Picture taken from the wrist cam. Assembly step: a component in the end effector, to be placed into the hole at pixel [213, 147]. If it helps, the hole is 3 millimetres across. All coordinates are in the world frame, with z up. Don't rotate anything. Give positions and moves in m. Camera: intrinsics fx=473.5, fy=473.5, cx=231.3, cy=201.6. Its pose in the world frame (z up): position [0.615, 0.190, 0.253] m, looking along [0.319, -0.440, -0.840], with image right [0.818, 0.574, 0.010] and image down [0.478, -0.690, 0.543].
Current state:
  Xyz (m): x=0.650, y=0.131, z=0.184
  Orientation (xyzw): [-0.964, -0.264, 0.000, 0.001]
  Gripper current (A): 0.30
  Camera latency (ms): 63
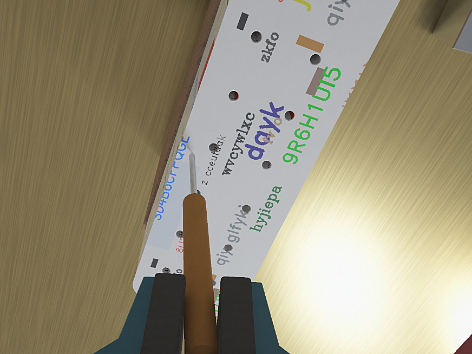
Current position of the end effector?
x=0.650, y=0.131, z=0.184
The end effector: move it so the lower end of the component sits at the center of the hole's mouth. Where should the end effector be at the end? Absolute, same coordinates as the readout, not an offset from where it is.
x=0.655, y=0.136, z=0.184
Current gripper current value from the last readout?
0.30 A
